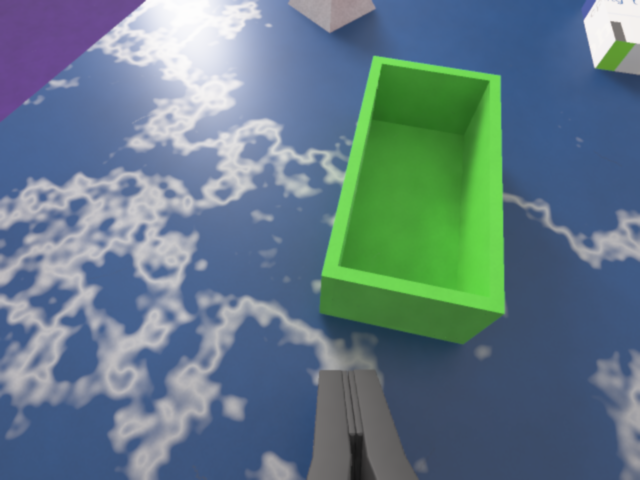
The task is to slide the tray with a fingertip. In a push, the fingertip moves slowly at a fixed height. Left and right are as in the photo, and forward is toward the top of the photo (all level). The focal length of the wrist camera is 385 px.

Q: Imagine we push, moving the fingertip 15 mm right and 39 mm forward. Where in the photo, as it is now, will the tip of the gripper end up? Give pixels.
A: (387, 278)

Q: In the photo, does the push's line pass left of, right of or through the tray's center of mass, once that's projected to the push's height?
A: Through it

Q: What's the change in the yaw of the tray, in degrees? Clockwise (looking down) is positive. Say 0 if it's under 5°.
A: 0

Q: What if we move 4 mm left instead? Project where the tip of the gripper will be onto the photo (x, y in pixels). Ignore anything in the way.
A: (333, 403)

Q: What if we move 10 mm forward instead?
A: (345, 367)
